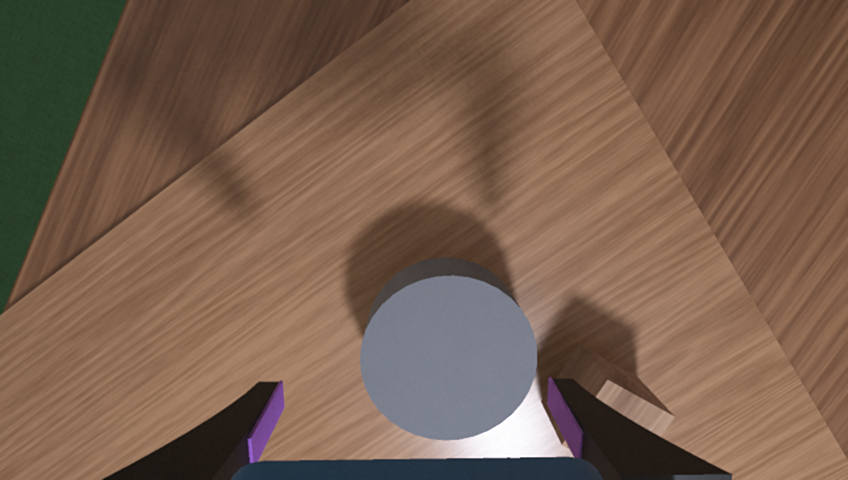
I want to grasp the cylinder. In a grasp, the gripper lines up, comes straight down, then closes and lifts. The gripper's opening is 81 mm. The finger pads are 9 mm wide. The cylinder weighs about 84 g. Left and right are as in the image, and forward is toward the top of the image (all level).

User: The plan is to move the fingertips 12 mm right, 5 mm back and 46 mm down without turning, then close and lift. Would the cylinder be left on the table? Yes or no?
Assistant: No
